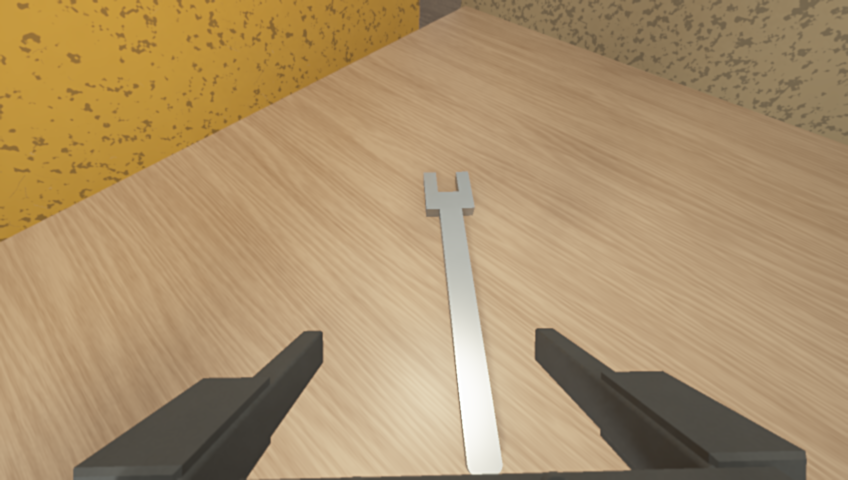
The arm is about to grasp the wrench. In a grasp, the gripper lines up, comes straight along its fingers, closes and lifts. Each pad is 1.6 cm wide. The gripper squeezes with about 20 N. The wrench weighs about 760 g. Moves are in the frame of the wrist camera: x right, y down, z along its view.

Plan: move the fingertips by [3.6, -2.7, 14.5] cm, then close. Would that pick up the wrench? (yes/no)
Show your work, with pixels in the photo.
Open fingertips: [412, 264] and [517, 264]
Their height above the table: 1.1 cm
Way in: clear.
The fingers overlap it by 0.8 cm from their tips.
Width at the pads: 2.2 cm
Once gripped, the pads press on it head-on.
Weight: about 760 g
Center of mass: [458, 273]
The pads can hold that.
Answer: yes

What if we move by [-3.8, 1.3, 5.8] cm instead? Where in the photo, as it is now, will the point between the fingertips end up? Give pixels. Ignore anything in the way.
[369, 335]

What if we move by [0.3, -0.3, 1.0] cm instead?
[436, 333]

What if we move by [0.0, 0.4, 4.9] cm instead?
[428, 326]

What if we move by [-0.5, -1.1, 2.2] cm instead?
[419, 311]
